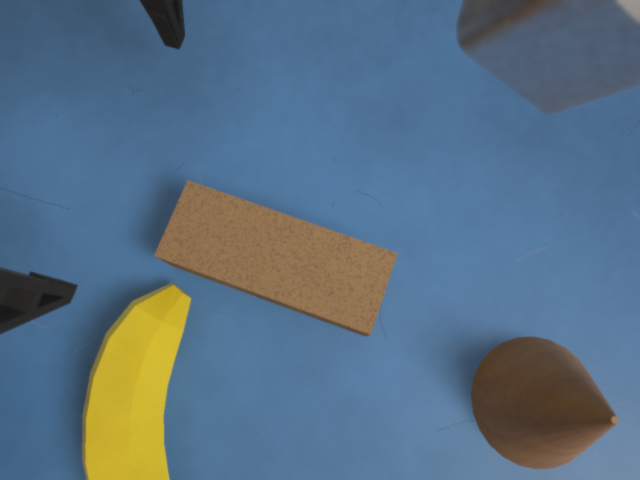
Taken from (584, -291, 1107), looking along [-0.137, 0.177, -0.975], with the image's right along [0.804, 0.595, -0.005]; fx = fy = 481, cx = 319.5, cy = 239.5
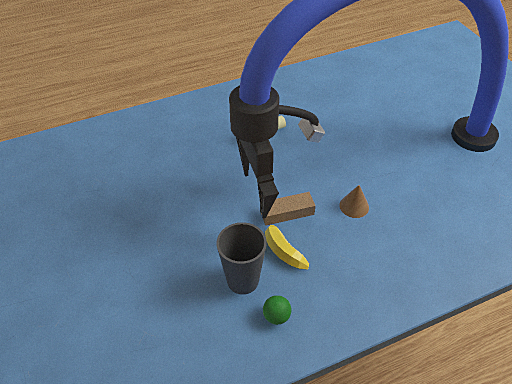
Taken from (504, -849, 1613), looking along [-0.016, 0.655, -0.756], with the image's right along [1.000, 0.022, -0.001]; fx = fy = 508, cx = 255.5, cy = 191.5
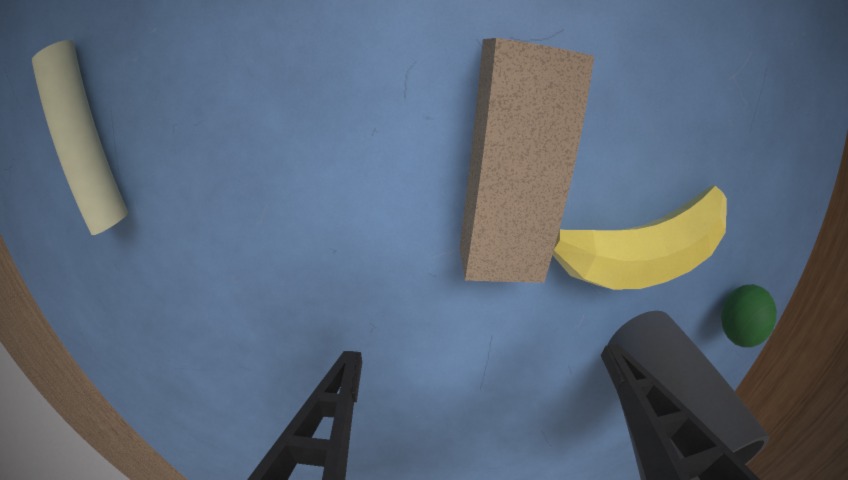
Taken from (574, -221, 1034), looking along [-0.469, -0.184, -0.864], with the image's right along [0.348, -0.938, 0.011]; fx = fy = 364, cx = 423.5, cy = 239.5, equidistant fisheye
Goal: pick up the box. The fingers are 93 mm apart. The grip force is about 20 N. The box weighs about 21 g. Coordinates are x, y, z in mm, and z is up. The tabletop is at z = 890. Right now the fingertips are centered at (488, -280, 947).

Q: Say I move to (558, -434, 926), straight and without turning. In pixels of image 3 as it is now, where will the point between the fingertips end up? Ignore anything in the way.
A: (765, 276)

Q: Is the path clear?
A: Yes.
